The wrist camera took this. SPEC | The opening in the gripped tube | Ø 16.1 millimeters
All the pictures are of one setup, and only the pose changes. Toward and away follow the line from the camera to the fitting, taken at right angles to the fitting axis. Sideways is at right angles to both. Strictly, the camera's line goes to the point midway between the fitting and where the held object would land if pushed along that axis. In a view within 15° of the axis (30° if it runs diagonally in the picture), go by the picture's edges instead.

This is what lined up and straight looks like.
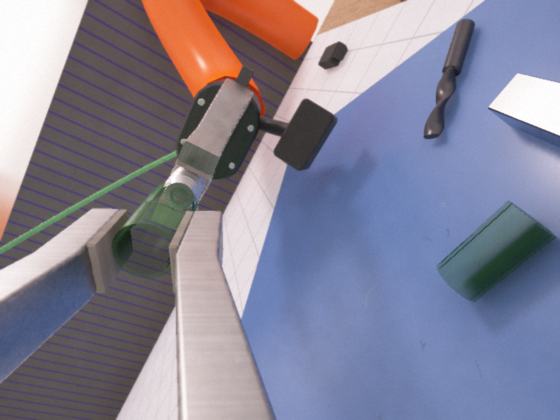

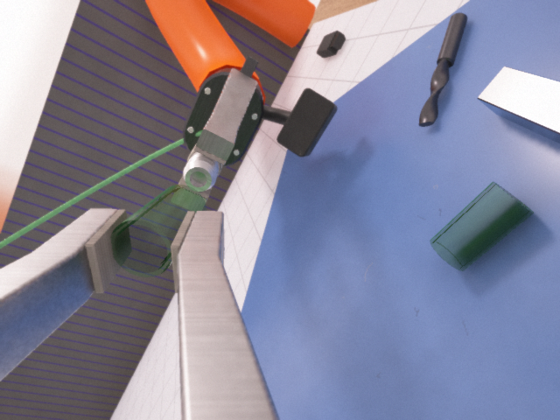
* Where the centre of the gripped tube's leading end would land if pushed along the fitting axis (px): [193, 184]
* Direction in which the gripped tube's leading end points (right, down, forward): [0.08, -0.36, 0.93]

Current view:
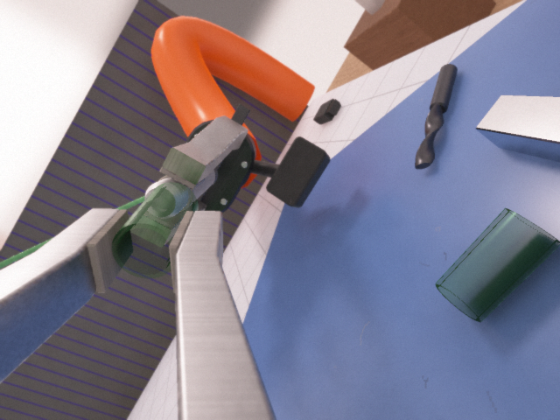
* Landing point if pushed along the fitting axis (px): [175, 203]
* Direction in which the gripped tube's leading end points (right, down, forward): [-0.05, -0.40, 0.91]

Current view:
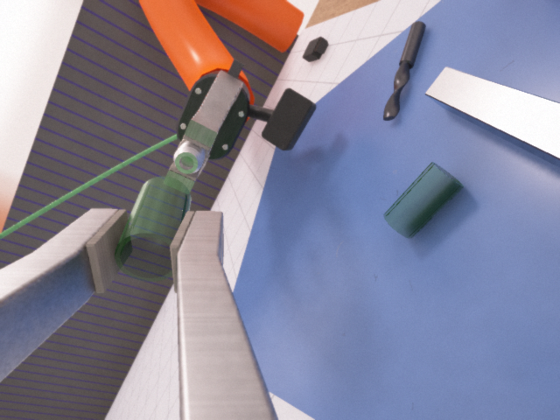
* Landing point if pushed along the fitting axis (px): [189, 157]
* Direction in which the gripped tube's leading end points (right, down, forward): [-0.14, -0.54, 0.83]

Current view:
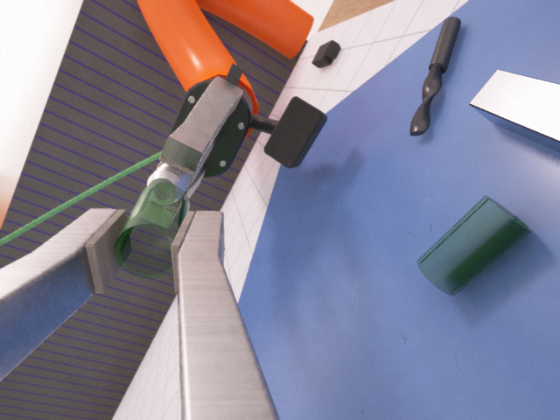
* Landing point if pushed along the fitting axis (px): [171, 193]
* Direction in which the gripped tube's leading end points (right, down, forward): [-0.18, -0.41, 0.89]

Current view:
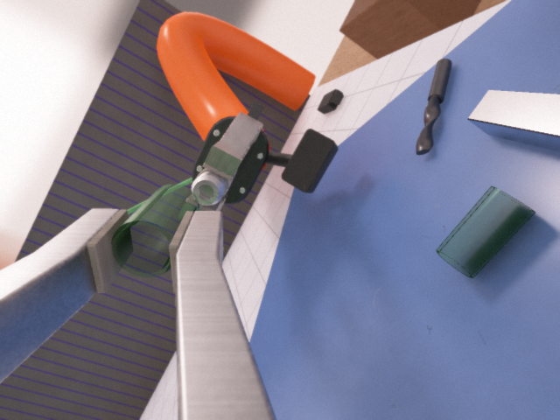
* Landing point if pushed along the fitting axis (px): [190, 192]
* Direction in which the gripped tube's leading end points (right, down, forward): [-0.03, -0.36, 0.93]

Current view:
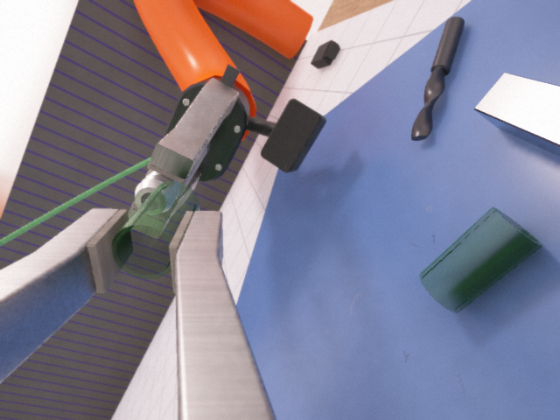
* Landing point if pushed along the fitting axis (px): [177, 200]
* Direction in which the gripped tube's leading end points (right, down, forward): [-0.02, -0.43, 0.90]

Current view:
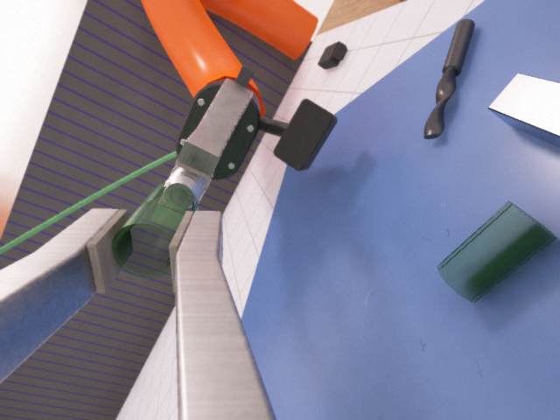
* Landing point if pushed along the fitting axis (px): [179, 196]
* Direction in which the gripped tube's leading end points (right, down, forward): [-0.05, -0.40, 0.91]
